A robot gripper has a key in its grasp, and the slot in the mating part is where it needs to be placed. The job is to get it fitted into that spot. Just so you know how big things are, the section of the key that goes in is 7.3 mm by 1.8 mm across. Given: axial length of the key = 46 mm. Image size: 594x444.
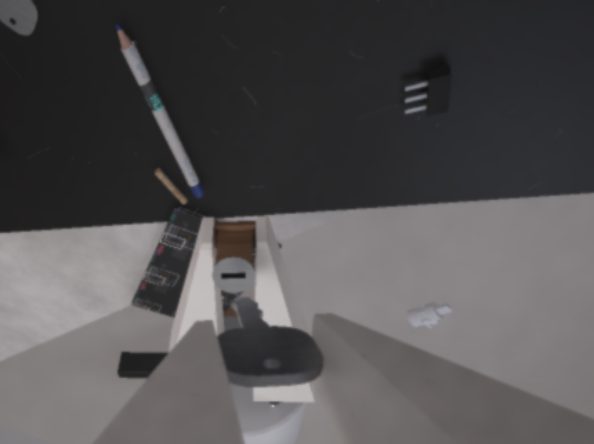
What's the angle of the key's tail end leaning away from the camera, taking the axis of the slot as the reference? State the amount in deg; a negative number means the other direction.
-16

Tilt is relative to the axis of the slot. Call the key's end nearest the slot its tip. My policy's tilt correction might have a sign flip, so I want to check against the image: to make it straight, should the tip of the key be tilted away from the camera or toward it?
The tip should be tilted toward the camera.

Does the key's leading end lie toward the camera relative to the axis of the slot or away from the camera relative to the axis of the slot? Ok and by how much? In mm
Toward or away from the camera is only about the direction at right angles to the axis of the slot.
Away, 2.8 mm

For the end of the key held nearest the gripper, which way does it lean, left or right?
right

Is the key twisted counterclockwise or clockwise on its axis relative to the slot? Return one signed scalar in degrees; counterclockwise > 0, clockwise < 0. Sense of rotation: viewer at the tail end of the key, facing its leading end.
-1
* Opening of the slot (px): [233, 275]
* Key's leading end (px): [245, 299]
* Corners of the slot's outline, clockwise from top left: [220, 272], [245, 272], [245, 278], [221, 278]
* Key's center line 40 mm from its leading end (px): [270, 366]
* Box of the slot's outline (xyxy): [220, 272, 245, 278]
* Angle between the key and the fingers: 0 degrees
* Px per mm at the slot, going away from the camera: 2.7

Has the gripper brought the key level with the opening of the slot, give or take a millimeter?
No
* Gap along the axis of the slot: 8.6 mm
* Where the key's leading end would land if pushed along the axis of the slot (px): [245, 283]
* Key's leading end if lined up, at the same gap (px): [232, 292]
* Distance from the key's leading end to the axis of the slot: 4.8 mm
